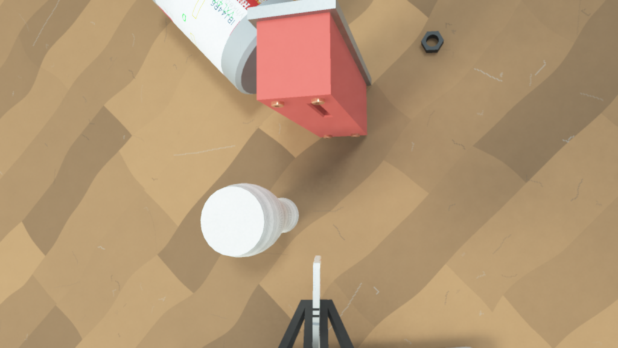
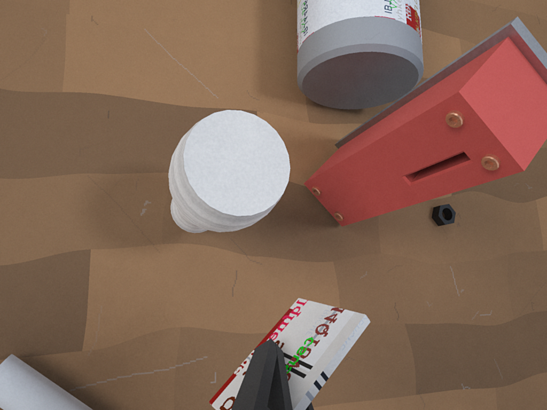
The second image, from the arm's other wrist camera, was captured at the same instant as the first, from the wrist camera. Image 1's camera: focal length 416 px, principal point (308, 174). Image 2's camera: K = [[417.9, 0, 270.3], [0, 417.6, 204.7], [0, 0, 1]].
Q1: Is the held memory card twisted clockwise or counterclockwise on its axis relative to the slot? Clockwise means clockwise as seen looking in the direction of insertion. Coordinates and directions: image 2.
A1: Clockwise
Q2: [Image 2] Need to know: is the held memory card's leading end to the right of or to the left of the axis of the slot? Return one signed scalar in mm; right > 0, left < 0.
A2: 2.1
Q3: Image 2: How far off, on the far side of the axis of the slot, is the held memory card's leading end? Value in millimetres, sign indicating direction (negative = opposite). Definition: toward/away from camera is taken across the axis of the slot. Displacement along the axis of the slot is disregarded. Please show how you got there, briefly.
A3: Image 2: leading end at (331, 308), slot at (433, 170)
Image 1: leading end at (317, 258), slot at (320, 110)
Let g be the gap along the axis, d the offset away from image 2's camera, and s the offset to the right in image 2
s ≈ 2.1 mm
In image 2 it looks 37.8 mm out along the axis: 0.76 g + 0.65 d - 0.01 s = 37.8
In image 1 it looks 52.4 mm out along the axis: 0.98 g + 0.17 d - 0.12 s = 52.4
Solving: g = 54.7 mm, d = -5.8 mm
=> -5.8
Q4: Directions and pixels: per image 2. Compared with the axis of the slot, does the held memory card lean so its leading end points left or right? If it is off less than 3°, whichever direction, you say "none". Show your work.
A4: Leading end at (331, 308)
10 mm back along its center line: (304, 341)
If it were straight, that would be at (303, 341)
The difference has a component of 0.2 px right
At about 4.73 px/mm, that's 0.2 / 4.73 = 0.0 mm
Its back end leans asin(0.0 / 10) = 0° that way
=> none
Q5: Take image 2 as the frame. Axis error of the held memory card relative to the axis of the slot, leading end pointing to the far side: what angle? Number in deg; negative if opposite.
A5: 2
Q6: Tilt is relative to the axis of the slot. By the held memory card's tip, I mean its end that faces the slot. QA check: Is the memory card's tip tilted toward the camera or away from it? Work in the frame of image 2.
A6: The tip is tilted 2° away from the camera.
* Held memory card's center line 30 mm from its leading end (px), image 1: (316, 345)
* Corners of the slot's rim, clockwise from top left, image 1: (308, 104), (316, 103), (331, 116), (324, 117)
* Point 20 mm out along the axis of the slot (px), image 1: (321, 163)
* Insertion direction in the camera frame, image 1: [-0.01, -1.00, 0.06]
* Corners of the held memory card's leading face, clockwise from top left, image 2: (299, 297), (365, 313), (370, 321), (303, 303)
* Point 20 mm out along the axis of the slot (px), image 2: (396, 214)
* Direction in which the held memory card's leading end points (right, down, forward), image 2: [0.65, -0.63, 0.42]
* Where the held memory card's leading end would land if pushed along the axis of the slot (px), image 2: (449, 162)
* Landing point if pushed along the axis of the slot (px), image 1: (315, 107)
